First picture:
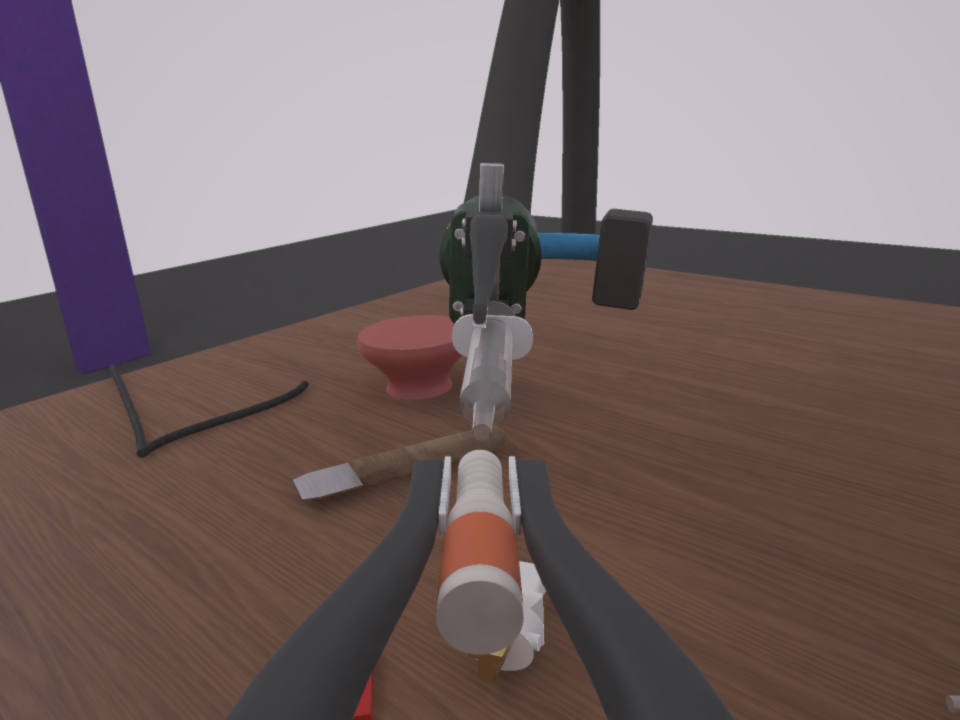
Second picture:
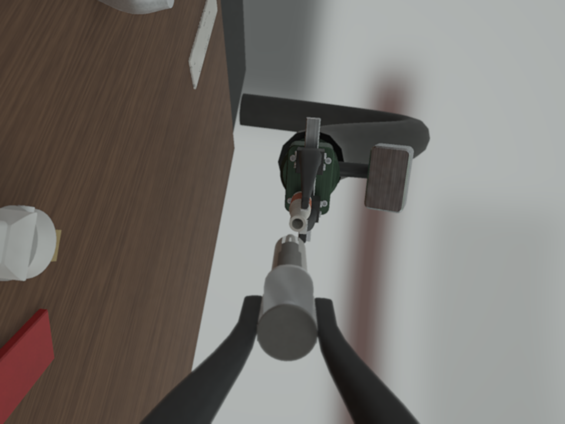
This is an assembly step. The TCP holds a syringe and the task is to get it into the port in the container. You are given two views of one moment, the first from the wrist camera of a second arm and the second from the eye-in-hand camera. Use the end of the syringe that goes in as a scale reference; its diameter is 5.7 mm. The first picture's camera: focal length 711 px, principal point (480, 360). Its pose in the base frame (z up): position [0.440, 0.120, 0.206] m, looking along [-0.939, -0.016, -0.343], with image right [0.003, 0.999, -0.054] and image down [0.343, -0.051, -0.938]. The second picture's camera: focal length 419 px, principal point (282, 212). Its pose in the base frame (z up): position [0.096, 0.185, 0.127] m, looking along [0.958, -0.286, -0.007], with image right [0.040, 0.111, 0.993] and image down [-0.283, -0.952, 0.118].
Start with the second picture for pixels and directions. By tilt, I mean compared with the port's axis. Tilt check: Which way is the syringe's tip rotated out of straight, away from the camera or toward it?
The tip is rotated 3° away from the camera.

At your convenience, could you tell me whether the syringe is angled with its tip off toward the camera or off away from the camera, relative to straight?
Away

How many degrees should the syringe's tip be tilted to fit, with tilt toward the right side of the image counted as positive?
3°

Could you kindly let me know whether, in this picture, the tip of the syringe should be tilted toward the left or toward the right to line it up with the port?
The tip should be tilted toward the right.

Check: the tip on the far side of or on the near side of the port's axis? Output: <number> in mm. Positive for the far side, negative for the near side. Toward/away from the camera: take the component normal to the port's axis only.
-0.2

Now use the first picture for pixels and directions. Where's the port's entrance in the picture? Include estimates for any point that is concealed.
(480, 469)

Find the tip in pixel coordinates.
(481, 432)

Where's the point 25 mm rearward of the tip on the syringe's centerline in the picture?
(486, 392)

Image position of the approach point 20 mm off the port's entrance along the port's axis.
(480, 431)

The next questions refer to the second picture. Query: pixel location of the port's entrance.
(297, 223)

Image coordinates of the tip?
(290, 238)

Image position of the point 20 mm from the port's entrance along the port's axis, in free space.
(295, 236)

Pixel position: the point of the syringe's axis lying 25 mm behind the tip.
(289, 256)

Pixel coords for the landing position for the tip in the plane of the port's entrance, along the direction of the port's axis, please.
(293, 222)

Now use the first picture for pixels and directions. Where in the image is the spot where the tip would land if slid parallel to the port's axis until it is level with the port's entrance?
(481, 478)
